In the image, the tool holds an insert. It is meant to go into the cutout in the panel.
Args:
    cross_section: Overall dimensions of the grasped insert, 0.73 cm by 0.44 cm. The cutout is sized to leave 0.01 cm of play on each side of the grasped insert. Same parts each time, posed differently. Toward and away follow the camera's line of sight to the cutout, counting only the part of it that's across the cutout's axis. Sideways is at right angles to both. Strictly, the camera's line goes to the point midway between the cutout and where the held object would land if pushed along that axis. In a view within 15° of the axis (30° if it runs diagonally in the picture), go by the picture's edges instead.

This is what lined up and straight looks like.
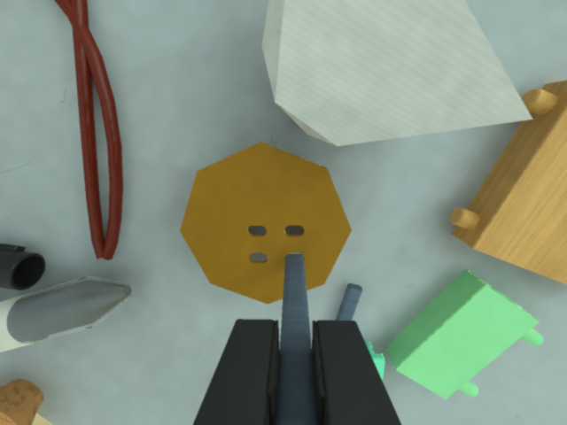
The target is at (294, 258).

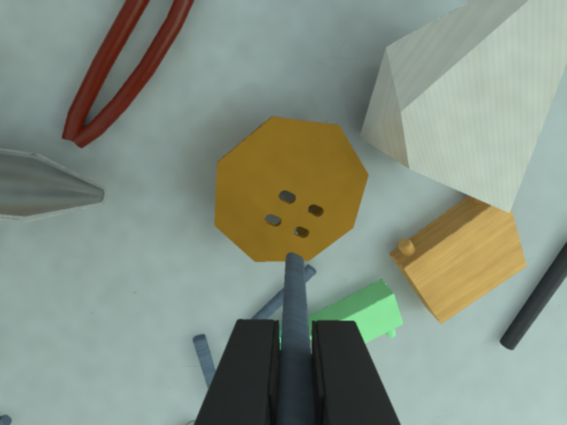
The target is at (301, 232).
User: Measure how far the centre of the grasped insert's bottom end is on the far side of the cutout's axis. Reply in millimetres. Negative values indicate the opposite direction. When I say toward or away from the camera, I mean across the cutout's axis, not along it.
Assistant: +1
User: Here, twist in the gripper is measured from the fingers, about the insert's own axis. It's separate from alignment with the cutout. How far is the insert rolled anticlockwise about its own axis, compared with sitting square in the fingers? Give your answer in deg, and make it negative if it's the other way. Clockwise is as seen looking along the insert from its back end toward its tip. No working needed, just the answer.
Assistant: -28
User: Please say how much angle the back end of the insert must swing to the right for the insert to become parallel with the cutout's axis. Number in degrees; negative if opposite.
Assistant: +10

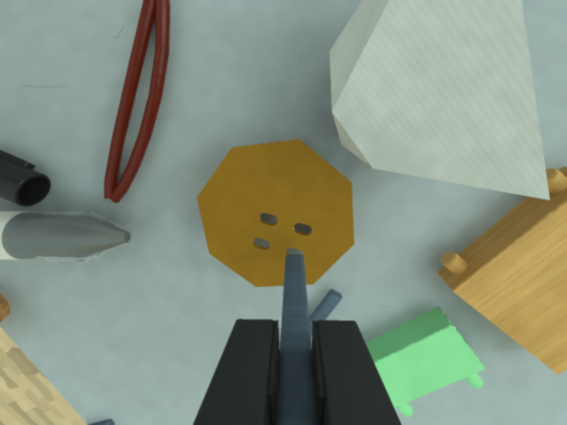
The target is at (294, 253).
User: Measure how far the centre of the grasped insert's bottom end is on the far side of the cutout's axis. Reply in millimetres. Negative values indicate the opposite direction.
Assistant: -1
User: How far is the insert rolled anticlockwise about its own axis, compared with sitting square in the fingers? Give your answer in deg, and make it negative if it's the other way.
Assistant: 0
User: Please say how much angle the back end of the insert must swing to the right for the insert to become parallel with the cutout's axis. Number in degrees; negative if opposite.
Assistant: -3

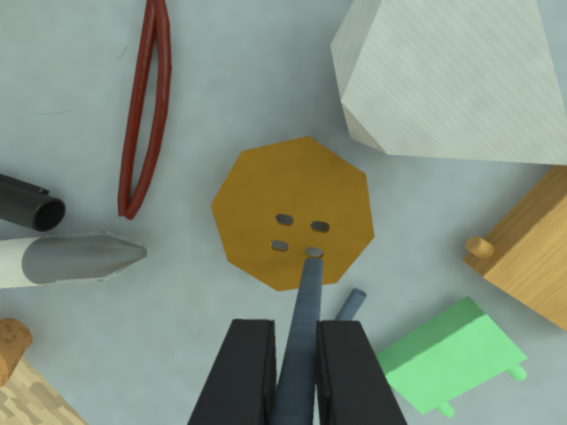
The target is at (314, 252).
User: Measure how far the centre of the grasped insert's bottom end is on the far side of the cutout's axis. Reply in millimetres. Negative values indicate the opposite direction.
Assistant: +2
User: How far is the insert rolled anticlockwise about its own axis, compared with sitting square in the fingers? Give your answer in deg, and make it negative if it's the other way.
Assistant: 0
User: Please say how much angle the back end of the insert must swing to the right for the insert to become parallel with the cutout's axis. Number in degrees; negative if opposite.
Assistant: +6

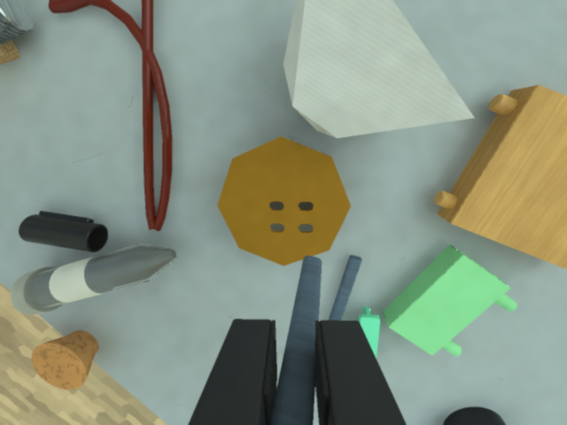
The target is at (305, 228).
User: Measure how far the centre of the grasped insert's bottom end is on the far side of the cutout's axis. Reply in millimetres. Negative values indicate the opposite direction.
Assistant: +2
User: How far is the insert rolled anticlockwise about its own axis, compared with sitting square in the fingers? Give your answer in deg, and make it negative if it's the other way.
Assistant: -12
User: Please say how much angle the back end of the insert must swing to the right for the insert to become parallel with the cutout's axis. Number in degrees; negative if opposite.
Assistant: +4

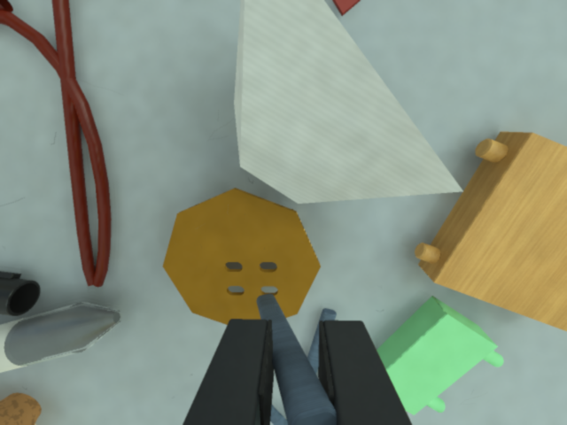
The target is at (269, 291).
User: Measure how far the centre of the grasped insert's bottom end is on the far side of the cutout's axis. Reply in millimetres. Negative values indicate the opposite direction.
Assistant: -1
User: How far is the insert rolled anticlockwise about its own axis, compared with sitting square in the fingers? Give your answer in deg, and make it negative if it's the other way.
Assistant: +8
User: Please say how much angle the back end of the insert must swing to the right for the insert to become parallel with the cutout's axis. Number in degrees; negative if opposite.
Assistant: -9

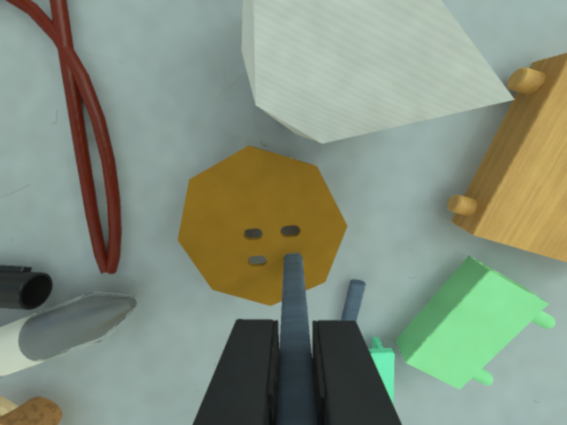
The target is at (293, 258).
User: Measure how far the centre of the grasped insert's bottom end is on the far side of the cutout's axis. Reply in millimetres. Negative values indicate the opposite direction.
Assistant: 0
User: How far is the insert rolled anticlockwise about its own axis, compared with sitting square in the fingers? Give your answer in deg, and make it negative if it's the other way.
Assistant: +5
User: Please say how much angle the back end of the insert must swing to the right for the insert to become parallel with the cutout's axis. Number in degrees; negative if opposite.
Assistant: -1

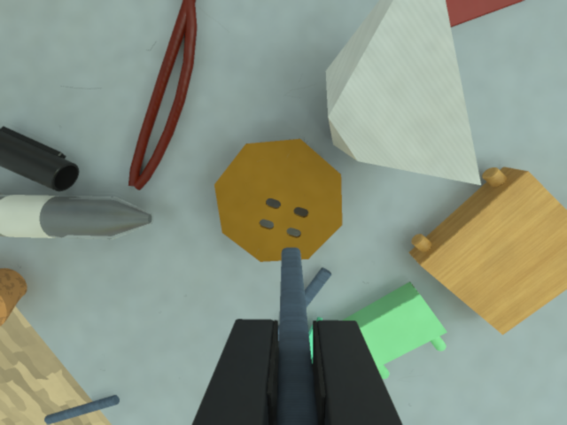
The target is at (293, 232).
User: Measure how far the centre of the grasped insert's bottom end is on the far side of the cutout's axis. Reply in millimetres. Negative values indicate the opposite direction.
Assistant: -4
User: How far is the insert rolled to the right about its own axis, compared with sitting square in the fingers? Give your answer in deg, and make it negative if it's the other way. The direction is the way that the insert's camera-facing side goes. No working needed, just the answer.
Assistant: 0
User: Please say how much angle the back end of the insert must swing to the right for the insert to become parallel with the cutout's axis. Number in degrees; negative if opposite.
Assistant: -2
